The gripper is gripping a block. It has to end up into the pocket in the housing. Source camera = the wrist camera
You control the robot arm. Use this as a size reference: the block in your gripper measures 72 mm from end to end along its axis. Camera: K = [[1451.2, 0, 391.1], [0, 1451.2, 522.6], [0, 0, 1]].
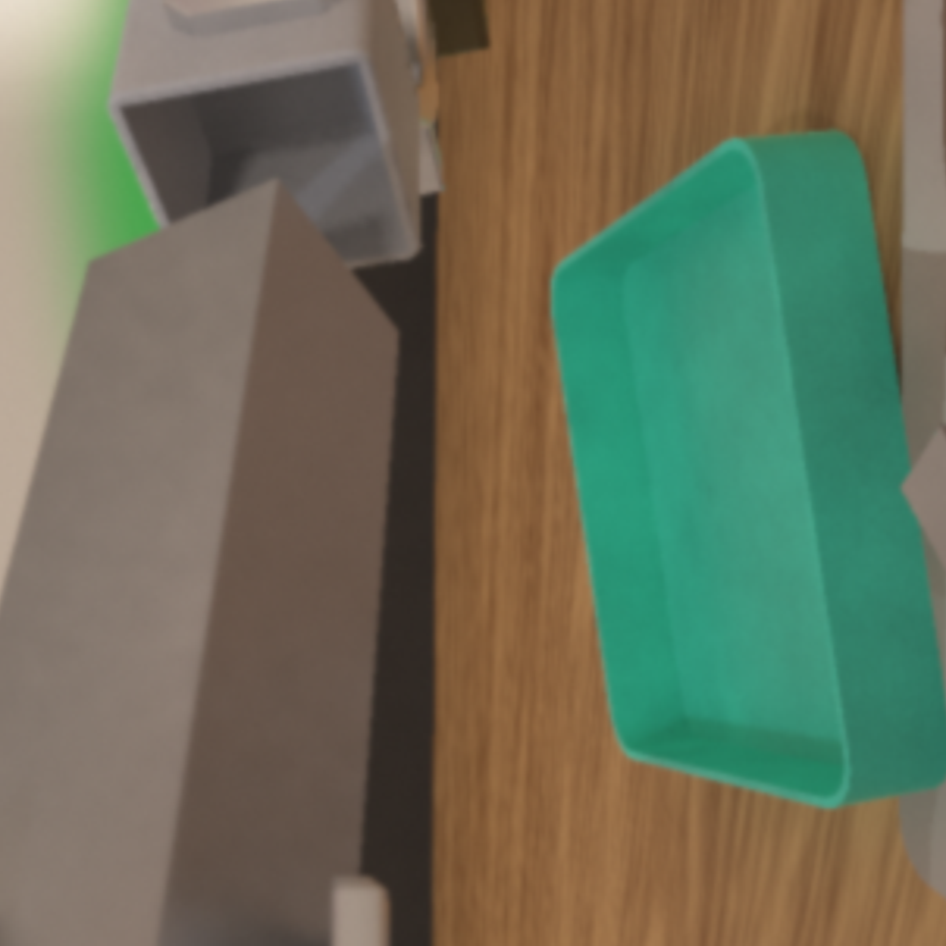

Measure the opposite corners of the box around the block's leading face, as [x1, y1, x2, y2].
[98, 180, 390, 388]

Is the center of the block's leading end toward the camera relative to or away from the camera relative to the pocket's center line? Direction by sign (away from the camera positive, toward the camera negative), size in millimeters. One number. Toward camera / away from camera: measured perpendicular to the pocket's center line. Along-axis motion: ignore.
4.4

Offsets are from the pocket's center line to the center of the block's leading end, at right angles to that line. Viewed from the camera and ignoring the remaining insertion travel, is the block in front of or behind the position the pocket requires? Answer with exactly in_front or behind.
behind

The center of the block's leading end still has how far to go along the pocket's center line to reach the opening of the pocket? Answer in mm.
10.8 mm

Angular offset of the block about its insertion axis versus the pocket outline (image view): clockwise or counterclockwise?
counterclockwise

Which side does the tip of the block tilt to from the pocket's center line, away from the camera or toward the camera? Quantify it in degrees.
Toward, 1.0°

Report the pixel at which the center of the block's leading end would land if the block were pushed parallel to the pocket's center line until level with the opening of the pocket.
(254, 216)

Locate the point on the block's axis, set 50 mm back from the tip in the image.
(168, 771)

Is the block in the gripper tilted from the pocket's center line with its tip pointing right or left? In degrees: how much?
Right, 2.7°

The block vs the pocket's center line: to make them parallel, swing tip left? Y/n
Yes

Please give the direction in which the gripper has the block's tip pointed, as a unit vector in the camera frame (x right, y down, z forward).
[0.06, -0.80, 0.60]

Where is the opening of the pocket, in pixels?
(271, 182)

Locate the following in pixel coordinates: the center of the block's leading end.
(247, 292)
